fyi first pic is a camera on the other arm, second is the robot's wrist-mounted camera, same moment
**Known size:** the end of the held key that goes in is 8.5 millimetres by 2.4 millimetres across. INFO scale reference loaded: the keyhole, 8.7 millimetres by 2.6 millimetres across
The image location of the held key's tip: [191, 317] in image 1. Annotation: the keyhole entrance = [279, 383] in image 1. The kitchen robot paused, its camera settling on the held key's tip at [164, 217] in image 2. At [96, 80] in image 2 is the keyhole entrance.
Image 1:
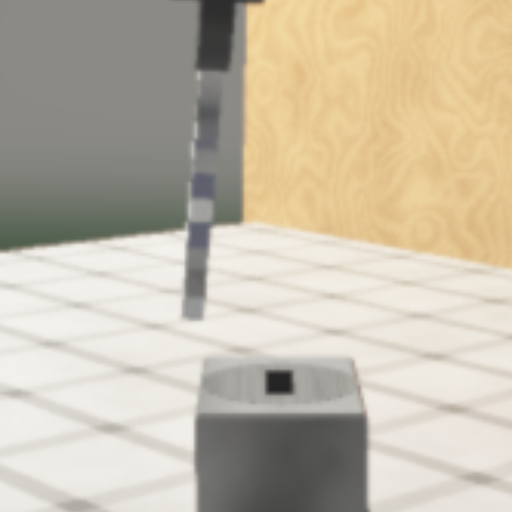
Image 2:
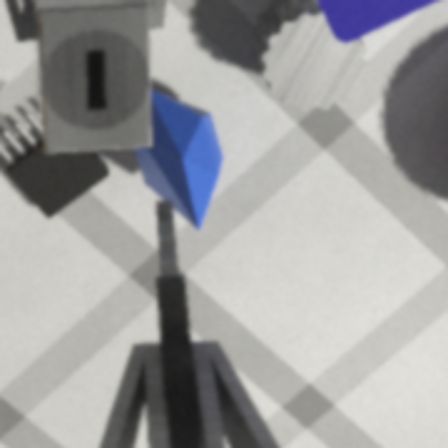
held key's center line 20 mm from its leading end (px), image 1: [206, 127]
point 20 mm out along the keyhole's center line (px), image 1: [277, 165]
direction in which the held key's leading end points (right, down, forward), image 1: [-0.08, 1.00, 0.05]
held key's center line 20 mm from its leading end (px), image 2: [171, 296]
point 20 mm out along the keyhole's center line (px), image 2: [108, 143]
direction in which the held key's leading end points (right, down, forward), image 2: [-0.01, -0.30, 0.95]
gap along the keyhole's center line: 1.6 mm
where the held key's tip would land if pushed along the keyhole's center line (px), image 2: [163, 211]
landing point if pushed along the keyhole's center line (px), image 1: [192, 332]
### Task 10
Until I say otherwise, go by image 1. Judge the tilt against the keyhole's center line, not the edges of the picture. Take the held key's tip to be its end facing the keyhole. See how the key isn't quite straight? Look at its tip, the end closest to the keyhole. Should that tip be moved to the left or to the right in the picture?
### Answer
Right
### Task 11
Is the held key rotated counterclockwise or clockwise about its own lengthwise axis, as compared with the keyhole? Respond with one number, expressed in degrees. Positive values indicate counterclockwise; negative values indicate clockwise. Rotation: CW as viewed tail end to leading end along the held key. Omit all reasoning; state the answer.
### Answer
3
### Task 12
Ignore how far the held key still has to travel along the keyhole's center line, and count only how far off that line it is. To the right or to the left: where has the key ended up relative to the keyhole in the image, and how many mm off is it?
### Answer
To the left, 8.5 mm
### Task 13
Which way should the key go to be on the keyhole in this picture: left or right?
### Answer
right
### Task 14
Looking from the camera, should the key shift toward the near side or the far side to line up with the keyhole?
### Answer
Near side
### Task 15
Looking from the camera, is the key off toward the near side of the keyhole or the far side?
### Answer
Far side
